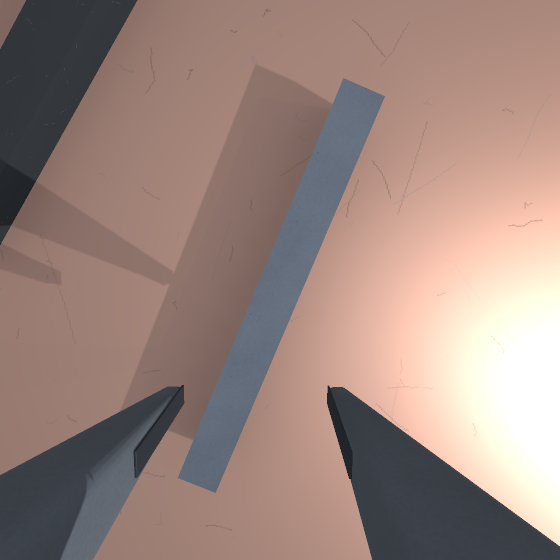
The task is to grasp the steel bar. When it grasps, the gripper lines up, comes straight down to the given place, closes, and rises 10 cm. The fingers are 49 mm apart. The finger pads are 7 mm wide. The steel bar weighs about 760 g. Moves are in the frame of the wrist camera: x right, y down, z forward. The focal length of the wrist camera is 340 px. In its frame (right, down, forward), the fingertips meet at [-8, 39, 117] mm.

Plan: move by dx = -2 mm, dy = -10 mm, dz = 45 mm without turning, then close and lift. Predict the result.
It swings in the fingers, since they grip too far from its center of mass.

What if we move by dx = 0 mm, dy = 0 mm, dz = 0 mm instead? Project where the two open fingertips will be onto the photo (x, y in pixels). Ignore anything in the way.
[185, 394] and [328, 394]

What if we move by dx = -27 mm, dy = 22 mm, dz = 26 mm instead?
[136, 425] and [253, 426]
